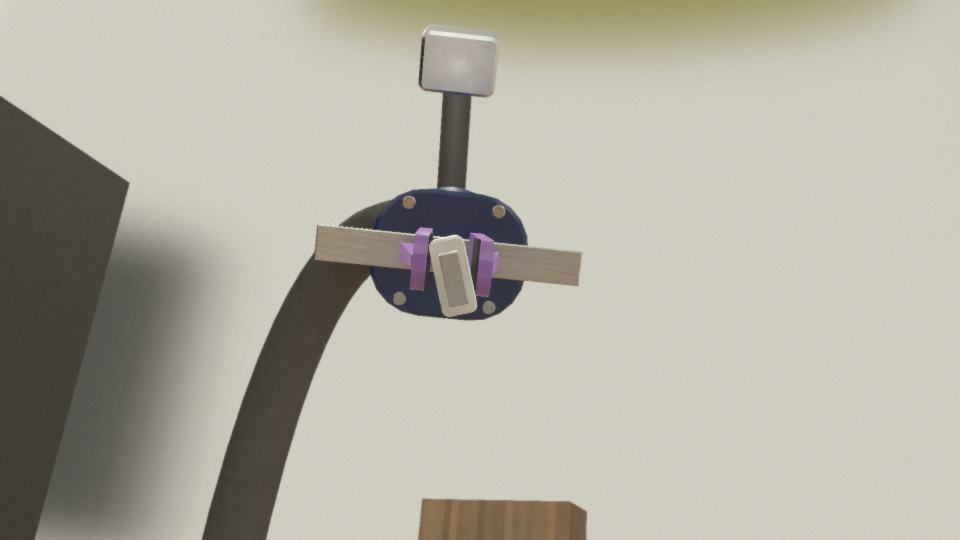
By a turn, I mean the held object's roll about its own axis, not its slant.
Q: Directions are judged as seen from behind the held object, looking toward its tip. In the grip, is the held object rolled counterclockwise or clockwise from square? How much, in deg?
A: 18 deg clockwise
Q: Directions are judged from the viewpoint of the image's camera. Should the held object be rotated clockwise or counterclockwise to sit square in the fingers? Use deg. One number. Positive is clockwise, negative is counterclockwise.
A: 18
